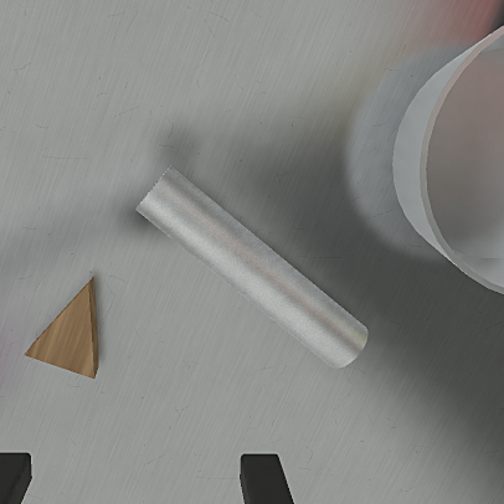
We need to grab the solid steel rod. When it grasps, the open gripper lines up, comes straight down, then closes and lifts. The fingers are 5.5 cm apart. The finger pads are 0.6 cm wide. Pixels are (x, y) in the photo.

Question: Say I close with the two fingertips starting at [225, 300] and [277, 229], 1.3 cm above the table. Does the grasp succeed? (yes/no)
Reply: yes
